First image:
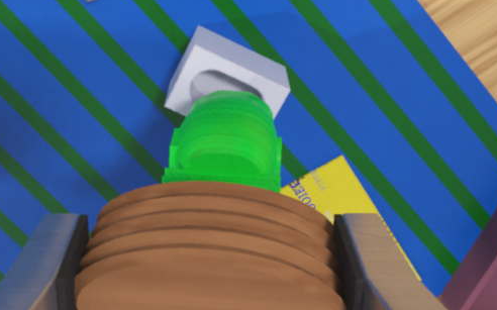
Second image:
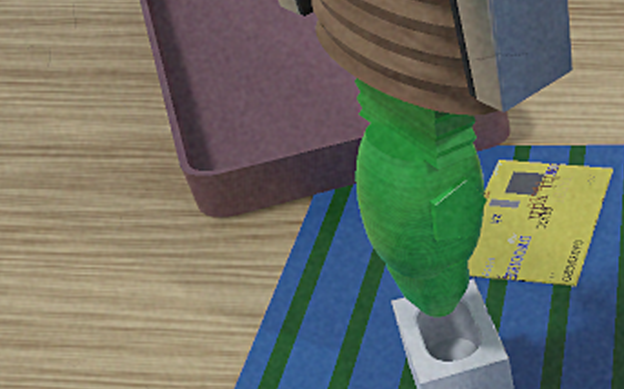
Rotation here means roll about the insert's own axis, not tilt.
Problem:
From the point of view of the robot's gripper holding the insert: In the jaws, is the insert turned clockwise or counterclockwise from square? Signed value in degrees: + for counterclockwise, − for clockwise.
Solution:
-1.7
